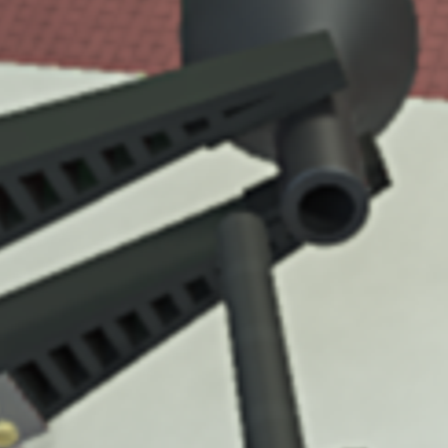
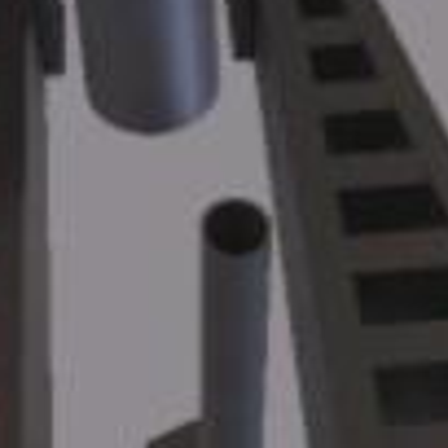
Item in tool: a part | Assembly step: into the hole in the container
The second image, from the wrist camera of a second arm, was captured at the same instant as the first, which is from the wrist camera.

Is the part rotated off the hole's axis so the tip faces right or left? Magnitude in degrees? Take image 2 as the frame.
2 deg right

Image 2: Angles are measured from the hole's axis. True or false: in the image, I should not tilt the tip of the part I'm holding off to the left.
False

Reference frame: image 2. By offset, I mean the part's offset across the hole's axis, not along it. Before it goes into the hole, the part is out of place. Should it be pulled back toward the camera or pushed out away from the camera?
Pushed out

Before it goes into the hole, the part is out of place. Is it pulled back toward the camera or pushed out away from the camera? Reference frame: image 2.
Pulled back

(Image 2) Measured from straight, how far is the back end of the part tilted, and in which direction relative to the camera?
2°, away from the camera

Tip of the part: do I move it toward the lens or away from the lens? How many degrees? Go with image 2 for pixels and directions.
Away from the lens, 2°
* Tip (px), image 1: [240, 234]
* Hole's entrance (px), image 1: [326, 209]
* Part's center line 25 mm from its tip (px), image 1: [254, 324]
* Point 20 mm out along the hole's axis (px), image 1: [336, 273]
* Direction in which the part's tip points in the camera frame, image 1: [-0.13, -0.67, 0.73]
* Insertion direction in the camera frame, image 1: [-0.08, -0.67, 0.74]
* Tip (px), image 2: [235, 228]
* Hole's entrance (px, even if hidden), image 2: [153, 85]
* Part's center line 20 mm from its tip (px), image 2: [233, 325]
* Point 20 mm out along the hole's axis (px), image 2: [162, 195]
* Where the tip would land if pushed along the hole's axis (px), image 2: [233, 167]
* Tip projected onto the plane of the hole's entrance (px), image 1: [238, 201]

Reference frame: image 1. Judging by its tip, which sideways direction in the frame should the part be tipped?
Right
